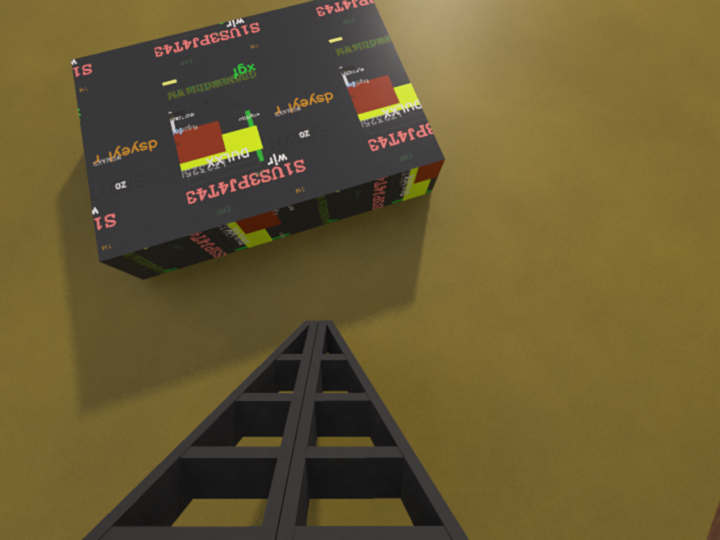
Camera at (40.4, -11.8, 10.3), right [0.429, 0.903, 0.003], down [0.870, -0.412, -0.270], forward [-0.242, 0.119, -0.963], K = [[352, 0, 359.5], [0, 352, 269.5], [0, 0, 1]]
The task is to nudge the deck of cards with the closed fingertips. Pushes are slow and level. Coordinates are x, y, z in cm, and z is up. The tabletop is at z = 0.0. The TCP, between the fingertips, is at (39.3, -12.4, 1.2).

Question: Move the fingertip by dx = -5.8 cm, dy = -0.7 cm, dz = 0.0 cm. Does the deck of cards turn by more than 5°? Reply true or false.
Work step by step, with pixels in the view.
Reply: The push goes from (319, 334) to (217, 164).
In the view, it goes mostly up.
The center of mass is at (258, 128). Projected to the push's height, it's at (256, 123).
The push's line passes left of the center of mass.
Pushing up, left of the center of mass, turns it clockwise.
Answer: true

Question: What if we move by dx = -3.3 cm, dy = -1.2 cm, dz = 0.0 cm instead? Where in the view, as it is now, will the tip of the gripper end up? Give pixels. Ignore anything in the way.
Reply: (229, 242)
